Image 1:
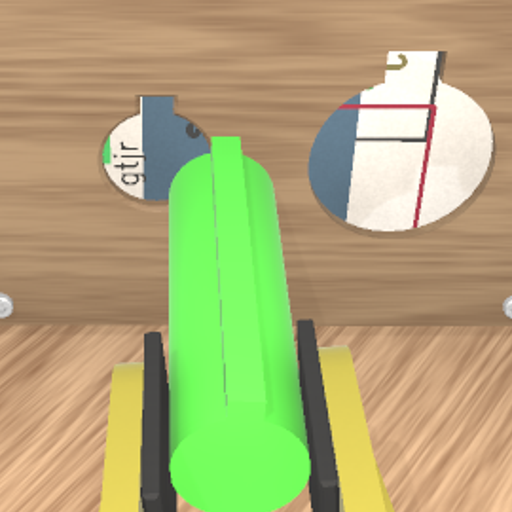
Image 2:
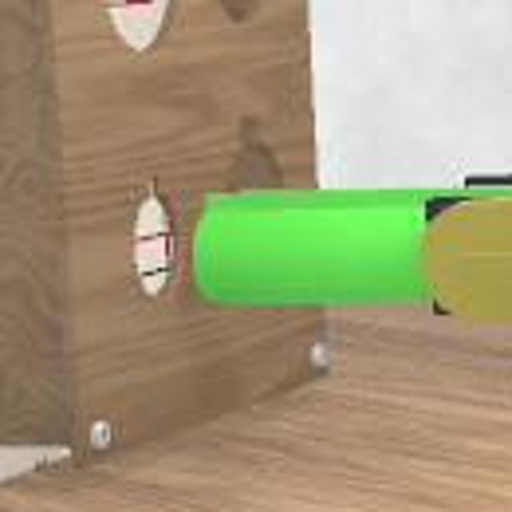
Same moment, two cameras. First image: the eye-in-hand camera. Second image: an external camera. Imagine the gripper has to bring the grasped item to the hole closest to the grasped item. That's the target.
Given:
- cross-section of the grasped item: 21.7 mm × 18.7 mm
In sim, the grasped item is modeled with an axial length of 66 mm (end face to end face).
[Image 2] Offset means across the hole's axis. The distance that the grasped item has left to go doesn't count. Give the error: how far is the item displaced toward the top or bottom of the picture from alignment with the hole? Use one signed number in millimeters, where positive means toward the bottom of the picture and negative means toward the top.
+2.2 mm
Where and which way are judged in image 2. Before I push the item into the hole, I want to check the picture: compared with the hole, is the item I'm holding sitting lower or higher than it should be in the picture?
lower
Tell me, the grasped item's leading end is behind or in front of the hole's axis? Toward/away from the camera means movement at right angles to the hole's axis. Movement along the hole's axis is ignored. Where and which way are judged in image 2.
Behind
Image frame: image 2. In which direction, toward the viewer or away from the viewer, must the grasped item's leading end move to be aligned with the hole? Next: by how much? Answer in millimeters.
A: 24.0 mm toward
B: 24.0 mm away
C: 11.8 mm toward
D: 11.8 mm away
C
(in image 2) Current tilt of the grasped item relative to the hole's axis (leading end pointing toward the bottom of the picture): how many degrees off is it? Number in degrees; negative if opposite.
0.0
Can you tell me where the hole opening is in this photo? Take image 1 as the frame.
(156, 162)
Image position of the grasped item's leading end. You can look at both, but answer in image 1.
(221, 197)
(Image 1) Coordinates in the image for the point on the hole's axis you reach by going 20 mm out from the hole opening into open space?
(155, 225)
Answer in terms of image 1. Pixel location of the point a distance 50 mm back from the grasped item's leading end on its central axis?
(234, 387)
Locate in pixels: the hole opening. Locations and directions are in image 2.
(160, 245)
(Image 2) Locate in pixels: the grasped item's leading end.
(214, 256)
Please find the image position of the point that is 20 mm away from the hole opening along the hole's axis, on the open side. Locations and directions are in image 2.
(252, 244)
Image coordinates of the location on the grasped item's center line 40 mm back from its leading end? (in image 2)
(399, 253)
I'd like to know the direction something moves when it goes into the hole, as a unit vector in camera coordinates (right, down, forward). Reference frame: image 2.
[-0.89, -0.04, 0.46]
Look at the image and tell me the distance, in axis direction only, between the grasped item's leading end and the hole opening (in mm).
5.9 mm
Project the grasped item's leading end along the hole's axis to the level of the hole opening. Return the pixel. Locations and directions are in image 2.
(187, 256)
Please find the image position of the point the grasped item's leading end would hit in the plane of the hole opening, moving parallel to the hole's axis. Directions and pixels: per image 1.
(220, 179)
